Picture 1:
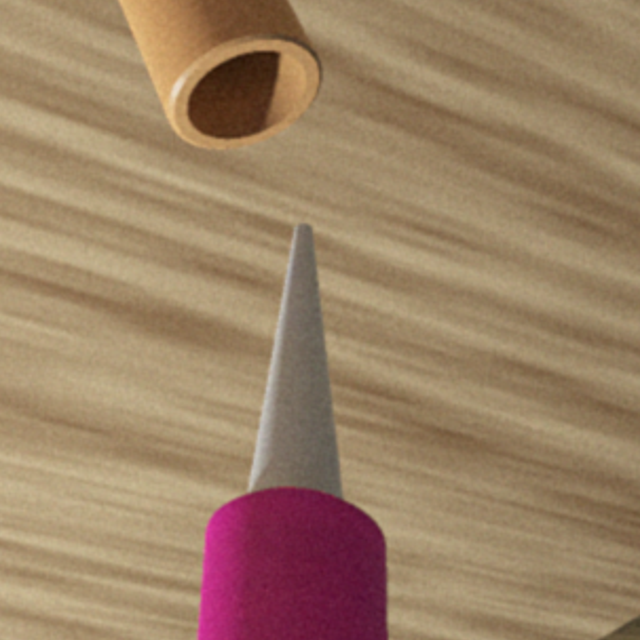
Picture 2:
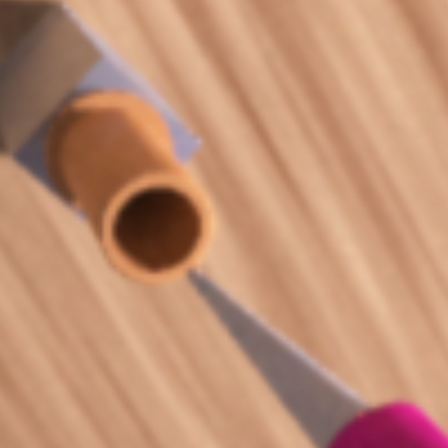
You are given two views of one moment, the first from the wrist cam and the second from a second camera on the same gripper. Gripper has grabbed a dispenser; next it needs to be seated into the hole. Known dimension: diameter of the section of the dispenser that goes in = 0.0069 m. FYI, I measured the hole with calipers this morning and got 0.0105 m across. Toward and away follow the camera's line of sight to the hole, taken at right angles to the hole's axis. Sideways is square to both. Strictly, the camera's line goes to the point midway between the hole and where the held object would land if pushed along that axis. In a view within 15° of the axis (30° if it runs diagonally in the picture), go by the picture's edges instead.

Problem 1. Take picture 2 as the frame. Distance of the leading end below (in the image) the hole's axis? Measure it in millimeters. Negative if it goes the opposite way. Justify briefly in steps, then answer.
Leading end at [191, 273], hole at [157, 229]
Gap along the axis ≈ 16.5 mm
Pushed straight in, it lands at [160, 224]
Its miss has a component of 4.5 px up in the image
Scale that way ≈ 8.34 px/mm
Offset = 4.5 / 8.34 = 0.5 mm
Final answer: -0.5

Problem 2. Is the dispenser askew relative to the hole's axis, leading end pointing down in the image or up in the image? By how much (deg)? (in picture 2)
Up, 11°

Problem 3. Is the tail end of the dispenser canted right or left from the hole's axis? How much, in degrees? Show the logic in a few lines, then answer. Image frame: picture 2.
Leading end at [191, 273]
20 mm back along its center line: [293, 377]
If it were straight, that would be at [240, 347]
The difference has a component of 57.8 px right
At about 10.63 px/mm, that's 57.8 / 10.63 = 5.4 mm
Its tail end leans asin(5.4 / 20) = 16° that way, so its leading end points left
Final answer: Right, 16°
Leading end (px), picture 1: [303, 229]
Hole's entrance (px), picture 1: [245, 96]
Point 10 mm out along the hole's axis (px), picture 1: [281, 171]
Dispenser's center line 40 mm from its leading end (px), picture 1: [291, 621]
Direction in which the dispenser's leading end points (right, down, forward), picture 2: [-0.46, -0.43, 0.77]
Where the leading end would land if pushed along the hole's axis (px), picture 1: [243, 101]
